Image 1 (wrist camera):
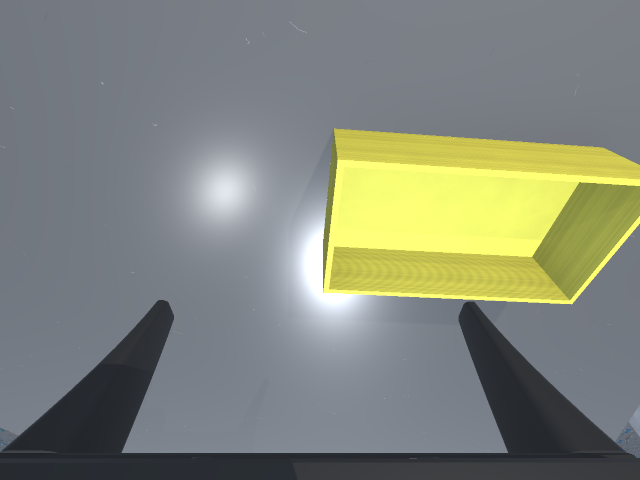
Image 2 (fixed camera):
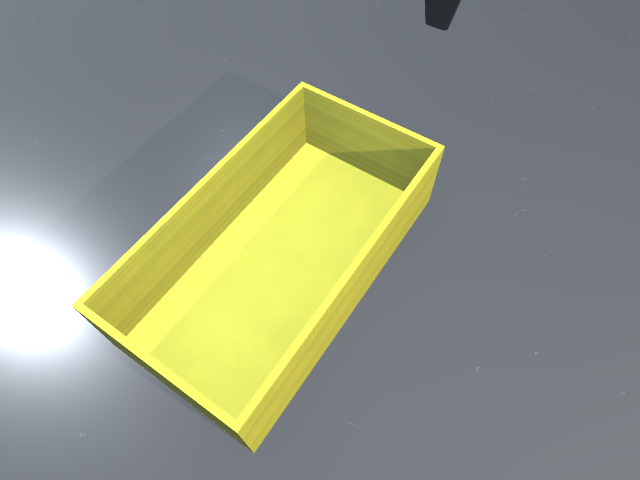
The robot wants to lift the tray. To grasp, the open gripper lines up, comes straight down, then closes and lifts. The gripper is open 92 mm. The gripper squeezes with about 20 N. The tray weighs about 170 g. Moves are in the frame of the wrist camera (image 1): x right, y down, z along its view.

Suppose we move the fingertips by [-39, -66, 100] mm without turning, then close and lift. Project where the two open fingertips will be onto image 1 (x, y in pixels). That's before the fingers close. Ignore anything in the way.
[187, 170] and [329, 172]

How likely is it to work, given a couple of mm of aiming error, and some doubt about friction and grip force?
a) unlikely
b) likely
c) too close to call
a

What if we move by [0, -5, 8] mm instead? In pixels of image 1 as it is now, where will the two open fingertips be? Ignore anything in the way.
[182, 289] and [450, 291]
